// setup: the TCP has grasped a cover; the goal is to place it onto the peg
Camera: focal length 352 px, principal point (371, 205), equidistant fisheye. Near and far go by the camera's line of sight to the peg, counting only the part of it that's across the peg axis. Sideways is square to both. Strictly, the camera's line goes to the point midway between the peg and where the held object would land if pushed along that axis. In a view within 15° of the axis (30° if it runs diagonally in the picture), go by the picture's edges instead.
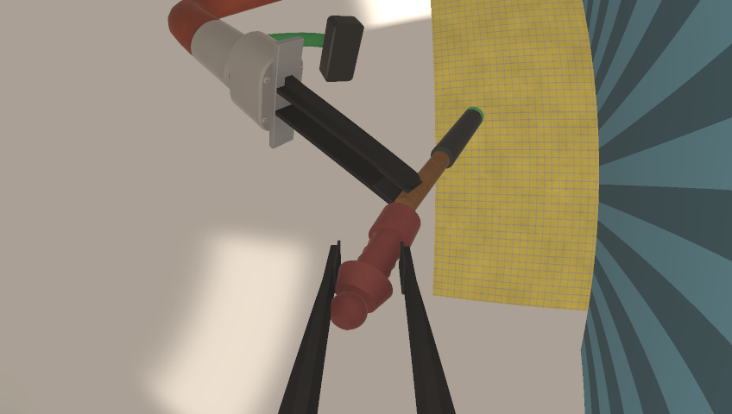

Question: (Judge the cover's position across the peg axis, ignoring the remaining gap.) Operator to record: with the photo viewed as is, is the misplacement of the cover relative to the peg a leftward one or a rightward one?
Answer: Rightward

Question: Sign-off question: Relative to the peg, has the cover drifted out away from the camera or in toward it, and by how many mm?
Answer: In toward the camera, 2.8 mm

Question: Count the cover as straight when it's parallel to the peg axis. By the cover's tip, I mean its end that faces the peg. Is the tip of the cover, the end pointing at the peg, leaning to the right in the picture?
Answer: No

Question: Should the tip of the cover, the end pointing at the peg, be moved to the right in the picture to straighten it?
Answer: Yes
